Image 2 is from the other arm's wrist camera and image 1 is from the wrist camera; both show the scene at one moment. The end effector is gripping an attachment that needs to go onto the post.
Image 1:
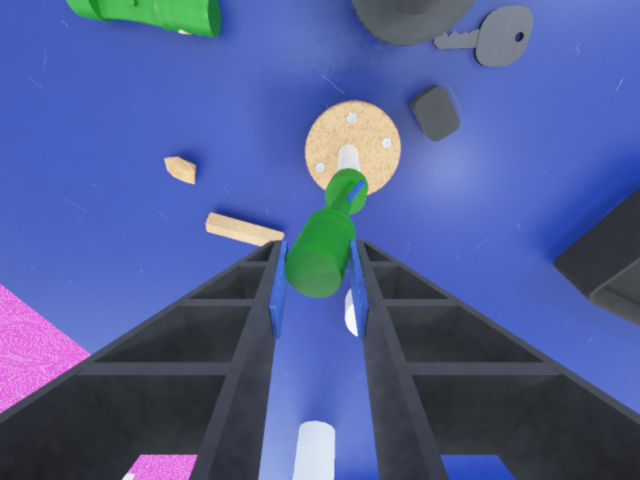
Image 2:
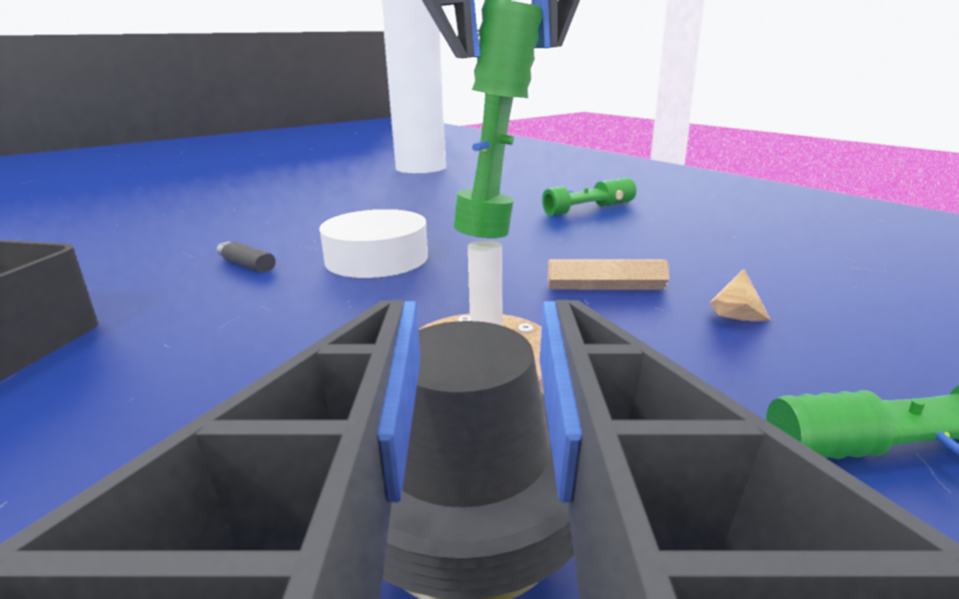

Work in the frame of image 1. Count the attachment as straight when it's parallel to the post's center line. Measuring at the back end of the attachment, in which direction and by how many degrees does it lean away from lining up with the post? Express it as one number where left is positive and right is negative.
+9°
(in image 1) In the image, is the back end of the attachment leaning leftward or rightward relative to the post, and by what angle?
Leftward, 9°
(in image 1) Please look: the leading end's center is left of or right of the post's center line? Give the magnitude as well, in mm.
0 mm
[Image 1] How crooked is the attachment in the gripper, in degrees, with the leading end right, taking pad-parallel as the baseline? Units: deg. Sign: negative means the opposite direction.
14
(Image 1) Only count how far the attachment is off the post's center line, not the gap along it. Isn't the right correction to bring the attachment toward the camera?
Yes
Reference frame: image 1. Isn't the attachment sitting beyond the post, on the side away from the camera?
Yes
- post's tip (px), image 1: (348, 175)
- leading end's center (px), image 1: (348, 186)
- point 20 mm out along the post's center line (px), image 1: (349, 191)
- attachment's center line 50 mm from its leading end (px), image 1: (326, 241)
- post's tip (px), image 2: (484, 245)
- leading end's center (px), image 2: (480, 230)
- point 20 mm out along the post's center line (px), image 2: (483, 185)
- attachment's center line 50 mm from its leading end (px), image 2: (503, 70)
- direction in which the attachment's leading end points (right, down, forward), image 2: [-0.13, 0.92, 0.38]
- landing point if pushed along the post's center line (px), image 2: (481, 241)
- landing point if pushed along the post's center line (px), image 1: (348, 183)
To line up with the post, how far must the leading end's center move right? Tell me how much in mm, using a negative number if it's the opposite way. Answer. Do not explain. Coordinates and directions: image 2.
1
